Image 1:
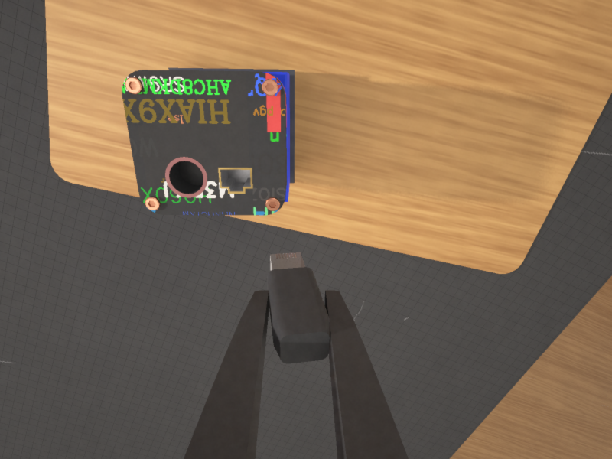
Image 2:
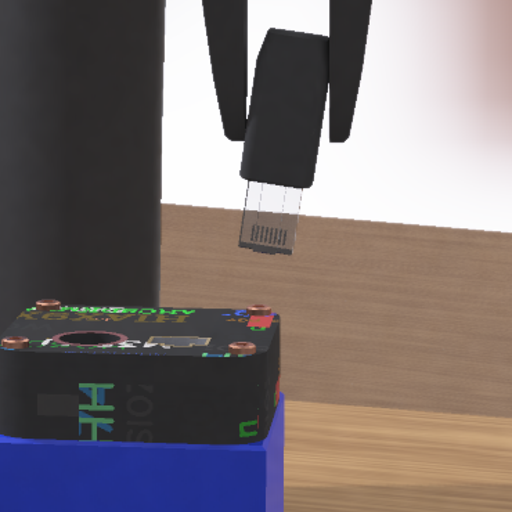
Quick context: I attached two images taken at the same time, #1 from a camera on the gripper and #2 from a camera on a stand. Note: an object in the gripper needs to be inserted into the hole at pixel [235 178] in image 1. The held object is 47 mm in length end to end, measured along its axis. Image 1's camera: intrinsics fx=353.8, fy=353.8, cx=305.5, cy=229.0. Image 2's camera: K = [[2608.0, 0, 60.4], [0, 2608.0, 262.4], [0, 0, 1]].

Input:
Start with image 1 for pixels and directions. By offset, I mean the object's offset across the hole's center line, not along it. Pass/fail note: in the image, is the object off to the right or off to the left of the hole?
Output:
Off to the right
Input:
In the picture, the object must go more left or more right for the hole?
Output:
More left
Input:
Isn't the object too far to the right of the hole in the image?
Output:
Yes
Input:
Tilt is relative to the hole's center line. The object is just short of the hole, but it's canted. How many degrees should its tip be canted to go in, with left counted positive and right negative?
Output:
-8°
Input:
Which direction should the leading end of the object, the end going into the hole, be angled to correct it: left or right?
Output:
right
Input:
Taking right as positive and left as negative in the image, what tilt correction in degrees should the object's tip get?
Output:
8°
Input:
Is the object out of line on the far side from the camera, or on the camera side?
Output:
On the far side from the camera, 17.9 mm.
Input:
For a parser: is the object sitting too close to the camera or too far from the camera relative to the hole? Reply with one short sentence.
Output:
It is too far from the camera.
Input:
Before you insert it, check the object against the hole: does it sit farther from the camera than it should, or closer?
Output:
Farther
